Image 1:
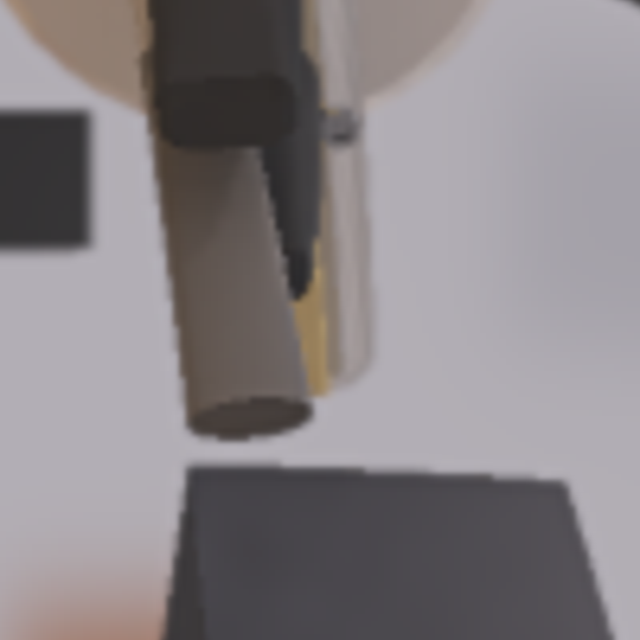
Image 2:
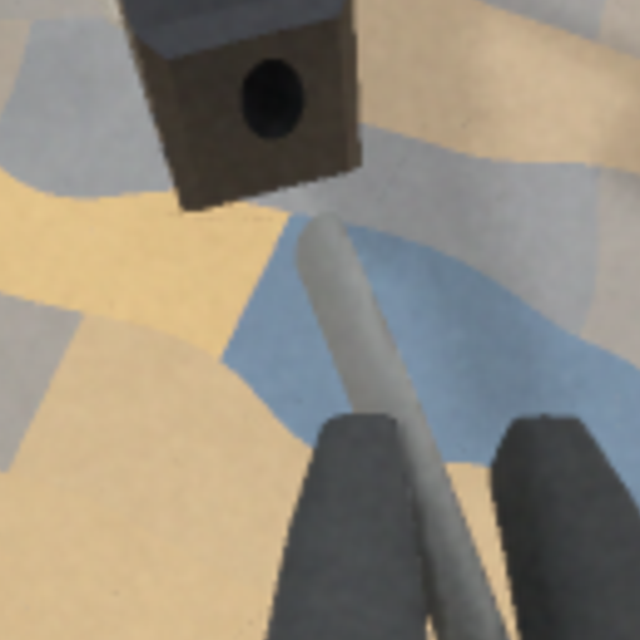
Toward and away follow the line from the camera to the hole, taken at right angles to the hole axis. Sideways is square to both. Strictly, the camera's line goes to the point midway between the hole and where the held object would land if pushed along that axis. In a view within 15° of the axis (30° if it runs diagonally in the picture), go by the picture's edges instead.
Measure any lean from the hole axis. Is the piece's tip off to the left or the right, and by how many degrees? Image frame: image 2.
The left, 2°
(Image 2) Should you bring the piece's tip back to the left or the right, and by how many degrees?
The right, 2°
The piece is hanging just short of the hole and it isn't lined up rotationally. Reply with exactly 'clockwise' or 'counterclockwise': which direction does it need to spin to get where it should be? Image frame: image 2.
counterclockwise
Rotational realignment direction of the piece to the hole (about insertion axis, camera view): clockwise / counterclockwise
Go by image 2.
counterclockwise
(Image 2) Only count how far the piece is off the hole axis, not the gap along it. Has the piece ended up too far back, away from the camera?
Yes
